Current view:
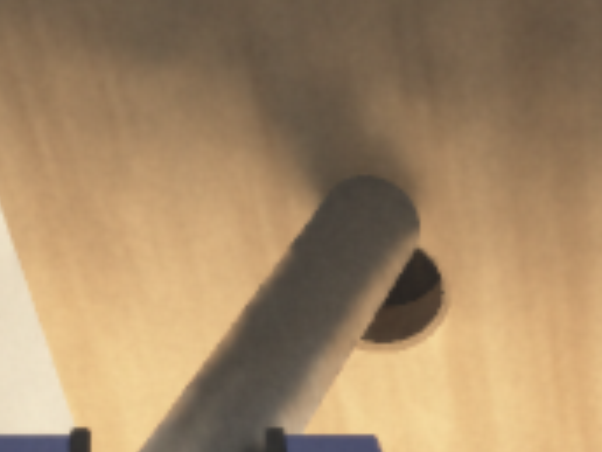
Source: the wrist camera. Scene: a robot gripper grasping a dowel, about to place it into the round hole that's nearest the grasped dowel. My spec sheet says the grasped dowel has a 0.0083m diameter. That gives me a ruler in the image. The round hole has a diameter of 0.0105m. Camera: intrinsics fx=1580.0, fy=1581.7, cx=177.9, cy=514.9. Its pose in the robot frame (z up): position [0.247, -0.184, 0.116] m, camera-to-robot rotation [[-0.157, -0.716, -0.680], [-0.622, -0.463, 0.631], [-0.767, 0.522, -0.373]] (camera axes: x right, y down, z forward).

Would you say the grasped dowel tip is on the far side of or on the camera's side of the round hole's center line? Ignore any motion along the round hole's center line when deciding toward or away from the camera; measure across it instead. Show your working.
Tip at [370, 223], round hole at [379, 294]
Gap along the axis ≈ 1.9 mm
Pushed straight in, it lands at [372, 211]
Its miss has a component of 80.9 px towards the camera
Scale that way ≈ 10.61 px/mm
Offset = 80.9 / 10.61 = 7.6 mm
Answer: Camera's side
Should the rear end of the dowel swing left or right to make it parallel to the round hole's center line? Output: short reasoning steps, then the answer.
Tip at [370, 223]
30 mm back along its center line: [235, 425]
If it were straight, that would be at [329, 449]
The difference has a component of 97.1 px left
At about 15.12 px/mm, that's 97.1 / 15.12 = 6.4 mm
Its rear end leans asin(6.4 / 30) = 12° that way, so its tip points right
Answer: Right
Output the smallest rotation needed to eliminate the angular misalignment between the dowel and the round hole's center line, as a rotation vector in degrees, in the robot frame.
[12, -2, -3]
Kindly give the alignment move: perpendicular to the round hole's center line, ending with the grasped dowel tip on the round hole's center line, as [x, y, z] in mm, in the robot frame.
[-7.8, -0.5, 0.4]
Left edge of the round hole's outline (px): [318, 284]
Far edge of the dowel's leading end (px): [362, 267]
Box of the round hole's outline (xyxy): [317, 239, 443, 347]
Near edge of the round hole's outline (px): [389, 240]
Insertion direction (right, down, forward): [0.18, -0.63, 0.75]
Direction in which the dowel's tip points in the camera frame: [0.39, -0.58, 0.72]
